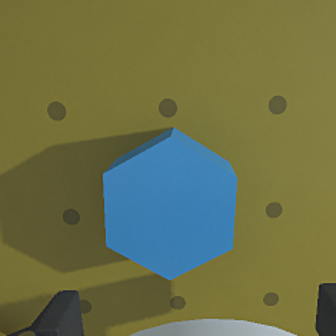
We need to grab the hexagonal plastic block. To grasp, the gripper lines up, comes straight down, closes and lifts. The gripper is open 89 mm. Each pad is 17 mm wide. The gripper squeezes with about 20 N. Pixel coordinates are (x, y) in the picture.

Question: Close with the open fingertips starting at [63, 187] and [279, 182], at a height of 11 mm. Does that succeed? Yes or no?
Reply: Yes
